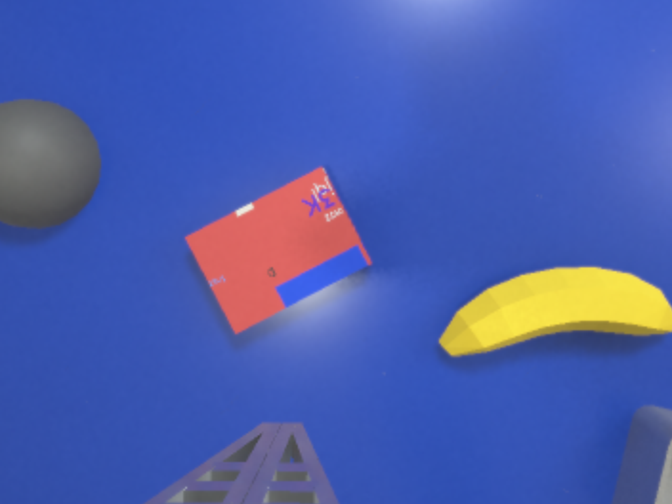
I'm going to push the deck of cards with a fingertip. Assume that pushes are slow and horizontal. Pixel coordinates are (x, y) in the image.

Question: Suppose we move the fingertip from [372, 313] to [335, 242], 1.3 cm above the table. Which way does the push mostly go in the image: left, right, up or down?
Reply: up

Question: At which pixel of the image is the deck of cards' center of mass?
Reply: [281, 249]

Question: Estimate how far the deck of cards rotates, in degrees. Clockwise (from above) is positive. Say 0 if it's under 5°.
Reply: -21
